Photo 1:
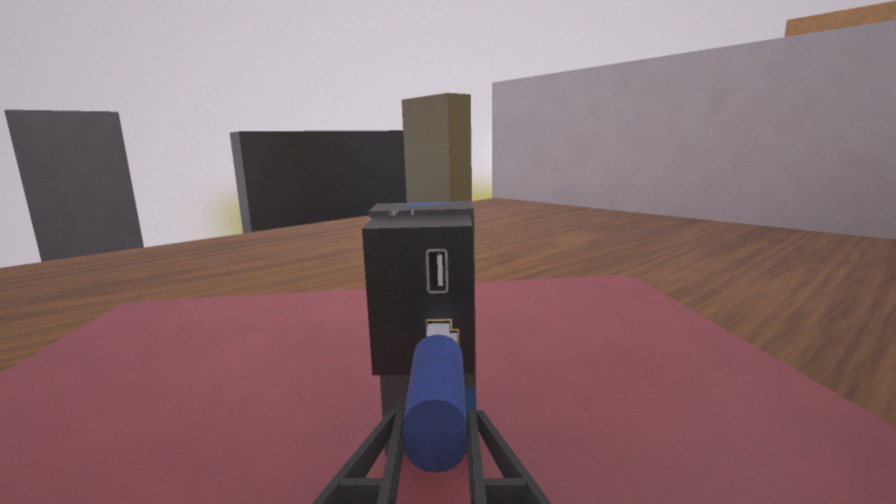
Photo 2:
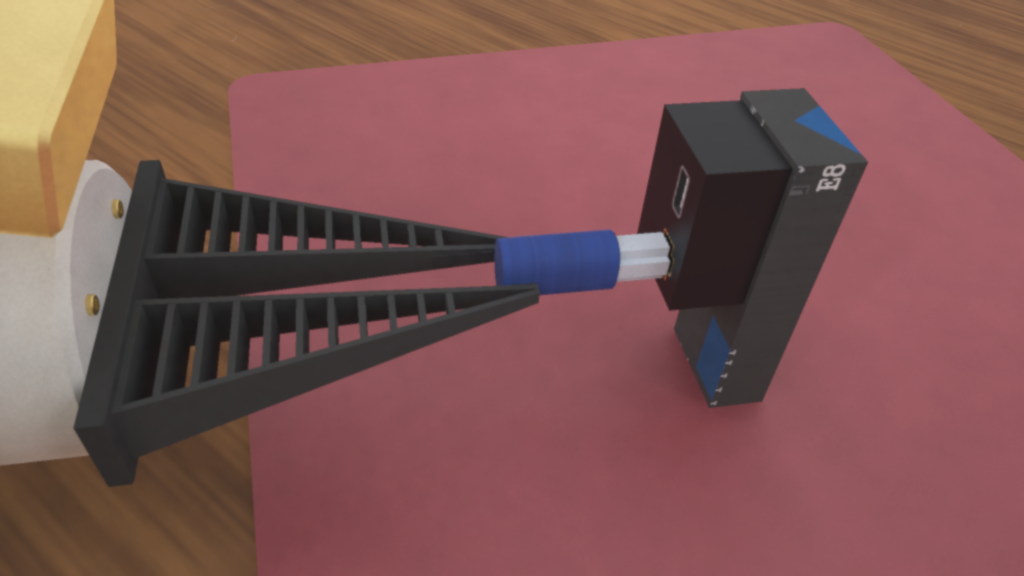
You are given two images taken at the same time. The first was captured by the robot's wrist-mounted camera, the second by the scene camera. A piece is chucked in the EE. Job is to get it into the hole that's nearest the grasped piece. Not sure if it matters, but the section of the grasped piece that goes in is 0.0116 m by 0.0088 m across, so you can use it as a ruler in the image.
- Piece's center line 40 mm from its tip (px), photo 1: [436, 415]
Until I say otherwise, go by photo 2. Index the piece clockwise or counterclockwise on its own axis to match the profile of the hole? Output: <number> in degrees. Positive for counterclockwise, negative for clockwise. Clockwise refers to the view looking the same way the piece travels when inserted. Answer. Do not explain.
0
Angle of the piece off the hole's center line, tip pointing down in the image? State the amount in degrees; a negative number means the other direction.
0
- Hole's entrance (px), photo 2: [665, 254]
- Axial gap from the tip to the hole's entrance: 0.7 mm
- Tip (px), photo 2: [662, 255]
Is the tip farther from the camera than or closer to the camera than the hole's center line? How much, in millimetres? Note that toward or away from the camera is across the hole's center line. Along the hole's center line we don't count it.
Farther, 0.2 mm
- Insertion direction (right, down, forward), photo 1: [0.00, -0.24, 0.97]
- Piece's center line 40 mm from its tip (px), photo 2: [526, 266]
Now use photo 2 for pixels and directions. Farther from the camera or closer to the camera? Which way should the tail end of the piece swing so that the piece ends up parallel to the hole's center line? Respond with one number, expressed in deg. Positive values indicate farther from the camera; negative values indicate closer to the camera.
0
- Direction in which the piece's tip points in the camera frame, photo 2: [0.98, -0.09, 0.17]
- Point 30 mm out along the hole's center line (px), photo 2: [563, 262]
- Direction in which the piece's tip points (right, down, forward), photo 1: [0.00, -0.24, 0.97]
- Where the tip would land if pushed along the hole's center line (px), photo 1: [439, 339]
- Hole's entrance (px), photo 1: [439, 338]
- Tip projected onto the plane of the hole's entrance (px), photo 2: [665, 254]
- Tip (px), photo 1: [439, 340]
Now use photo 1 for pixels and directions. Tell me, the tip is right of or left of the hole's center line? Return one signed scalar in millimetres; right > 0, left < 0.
0.0
